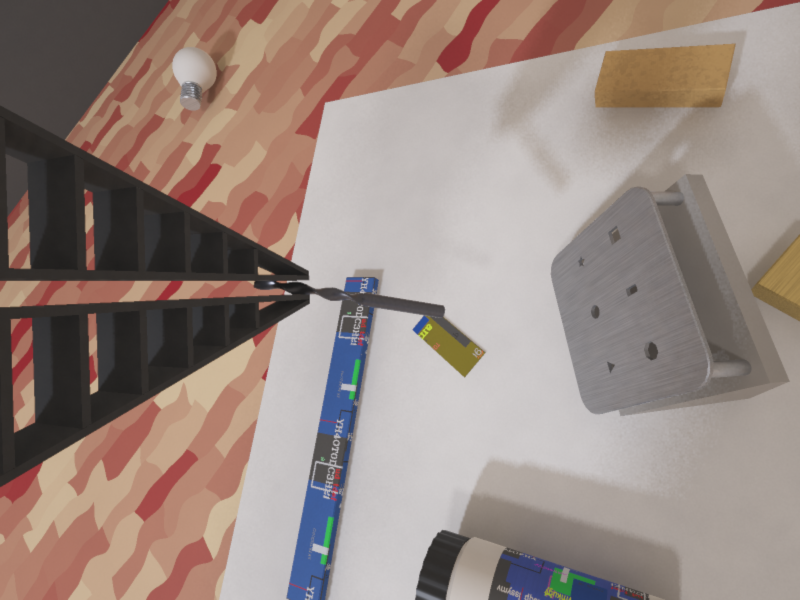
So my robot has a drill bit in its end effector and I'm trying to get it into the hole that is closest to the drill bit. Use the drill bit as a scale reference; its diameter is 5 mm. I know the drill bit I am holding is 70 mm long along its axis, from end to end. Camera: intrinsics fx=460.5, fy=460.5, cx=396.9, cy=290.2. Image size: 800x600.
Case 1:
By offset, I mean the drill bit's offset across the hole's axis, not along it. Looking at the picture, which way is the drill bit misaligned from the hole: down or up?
Up

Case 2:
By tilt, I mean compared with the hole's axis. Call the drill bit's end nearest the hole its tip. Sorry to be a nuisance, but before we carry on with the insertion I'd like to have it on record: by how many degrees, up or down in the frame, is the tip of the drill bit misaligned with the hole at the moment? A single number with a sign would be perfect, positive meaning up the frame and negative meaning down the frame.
-10.6°

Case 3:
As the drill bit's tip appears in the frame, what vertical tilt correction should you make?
Tip tilted up
